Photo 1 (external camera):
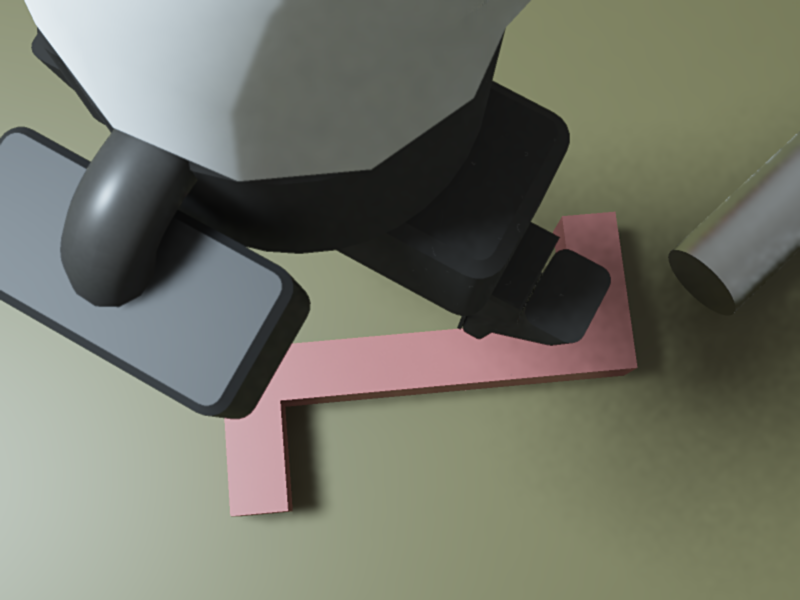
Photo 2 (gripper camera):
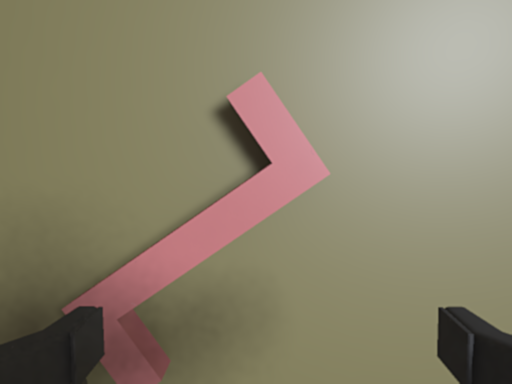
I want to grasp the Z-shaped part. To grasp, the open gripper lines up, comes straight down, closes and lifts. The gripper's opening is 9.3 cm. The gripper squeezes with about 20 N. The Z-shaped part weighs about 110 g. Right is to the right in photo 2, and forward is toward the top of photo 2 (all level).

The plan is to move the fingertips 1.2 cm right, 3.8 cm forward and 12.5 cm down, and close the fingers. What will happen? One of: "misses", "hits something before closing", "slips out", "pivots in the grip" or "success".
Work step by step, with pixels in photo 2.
Open fingertips: (207, 173) and (374, 172)
Their height above the table: 0.7 cm
Way in: clear.
The fingers overlap it by 1.6 cm from their tips.
Width at the pads: 4.5 cm
Once gripped, the pads press on it about 20° from head-on.
Weight: about 110 g
Center of mass: (196, 238), 6.2 cm horizontally from the middle of where it's gripped
The pads can hold that.
Answer: success
